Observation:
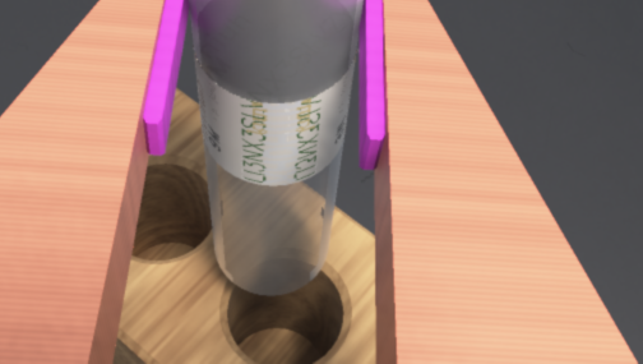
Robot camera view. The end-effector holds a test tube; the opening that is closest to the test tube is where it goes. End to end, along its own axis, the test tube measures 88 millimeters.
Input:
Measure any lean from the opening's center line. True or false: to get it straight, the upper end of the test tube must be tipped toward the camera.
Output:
False
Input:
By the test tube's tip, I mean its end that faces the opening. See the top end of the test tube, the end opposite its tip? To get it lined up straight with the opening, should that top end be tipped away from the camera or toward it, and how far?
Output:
Away from the camera, 2 degrees.
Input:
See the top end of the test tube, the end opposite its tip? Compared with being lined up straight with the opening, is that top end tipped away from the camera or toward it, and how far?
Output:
Toward the camera, 2 degrees.
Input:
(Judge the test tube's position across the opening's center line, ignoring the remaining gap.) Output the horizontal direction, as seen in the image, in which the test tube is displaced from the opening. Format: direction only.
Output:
left
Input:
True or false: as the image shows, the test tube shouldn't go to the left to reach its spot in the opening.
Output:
True
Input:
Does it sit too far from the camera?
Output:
Yes.
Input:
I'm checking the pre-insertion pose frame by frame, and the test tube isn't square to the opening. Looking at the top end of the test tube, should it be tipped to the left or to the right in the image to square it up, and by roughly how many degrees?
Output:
To the right, about 2°
